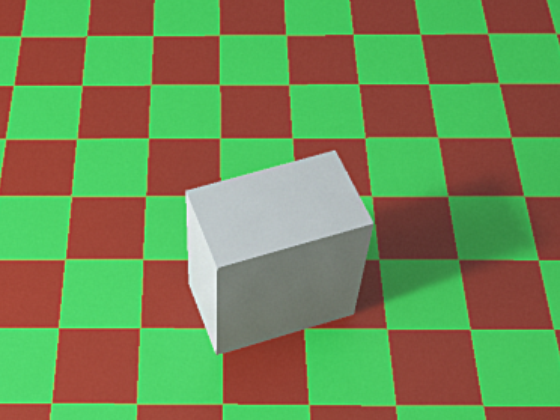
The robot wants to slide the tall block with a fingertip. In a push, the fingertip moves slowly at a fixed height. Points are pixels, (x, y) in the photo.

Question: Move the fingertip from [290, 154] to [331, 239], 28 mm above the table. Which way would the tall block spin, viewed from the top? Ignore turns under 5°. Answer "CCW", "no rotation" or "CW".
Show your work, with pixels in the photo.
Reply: In the photo, it goes mostly down.
The center of mass is at [274, 255]. Projected to the push's height, it's at [273, 260].
The push's line passes right of the center of mass.
Pushing down, right of the center of mass, turns it clockwise.
Answer: CW
